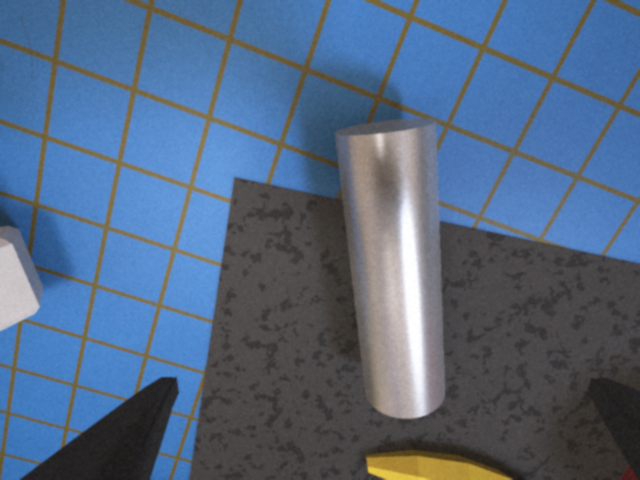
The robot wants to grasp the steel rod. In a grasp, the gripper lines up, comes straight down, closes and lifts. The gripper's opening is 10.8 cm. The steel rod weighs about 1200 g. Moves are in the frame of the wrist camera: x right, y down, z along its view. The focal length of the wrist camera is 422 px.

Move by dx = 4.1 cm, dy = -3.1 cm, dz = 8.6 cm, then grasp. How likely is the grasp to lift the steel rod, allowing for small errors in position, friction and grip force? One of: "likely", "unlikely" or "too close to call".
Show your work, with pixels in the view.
Open fingertips: (327, 256) and (559, 256)
Their height above the table: 1.0 cm
Way in: clear.
The fingers overlap it by 3.0 cm from their tips.
Width at the pads: 3.9 cm
Once gripped, the pads press on it about 5° from head-on.
Weight: about 1200 g
Center of mass: (395, 273), 0.4 cm horizontally from the middle of where it's gripped
The pads can hold that.
Answer: likely

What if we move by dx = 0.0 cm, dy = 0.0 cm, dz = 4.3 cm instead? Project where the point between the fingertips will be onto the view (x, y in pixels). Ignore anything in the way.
(365, 344)

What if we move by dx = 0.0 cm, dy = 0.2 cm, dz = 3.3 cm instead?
(368, 357)
